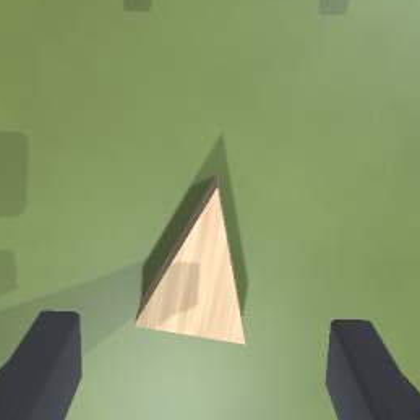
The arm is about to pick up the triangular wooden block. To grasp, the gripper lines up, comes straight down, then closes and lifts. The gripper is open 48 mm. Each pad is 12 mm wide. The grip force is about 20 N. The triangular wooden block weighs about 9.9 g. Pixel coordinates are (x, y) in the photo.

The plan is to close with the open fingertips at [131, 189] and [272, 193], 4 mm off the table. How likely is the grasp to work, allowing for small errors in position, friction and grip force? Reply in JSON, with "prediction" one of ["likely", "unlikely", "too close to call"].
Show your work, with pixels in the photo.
Way in: clear.
The fingers overlap it by 12 mm from their tips.
Width at the pads: 7 mm
Once gripped, the pads press on it about 20° from head-on.
Weight: about 9.9 g
Center of mass: [199, 277], 29 mm horizontally from the middle of where it's gripped
The pads can hold that.
Answer: {"prediction": "likely"}
